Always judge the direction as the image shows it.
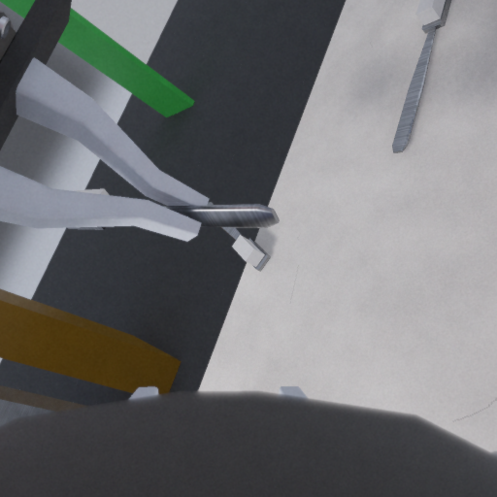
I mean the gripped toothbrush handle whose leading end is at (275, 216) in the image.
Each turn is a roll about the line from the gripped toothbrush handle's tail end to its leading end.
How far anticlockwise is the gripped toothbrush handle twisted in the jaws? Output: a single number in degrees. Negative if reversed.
-17

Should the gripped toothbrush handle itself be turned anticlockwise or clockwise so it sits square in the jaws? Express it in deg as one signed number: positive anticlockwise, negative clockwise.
17
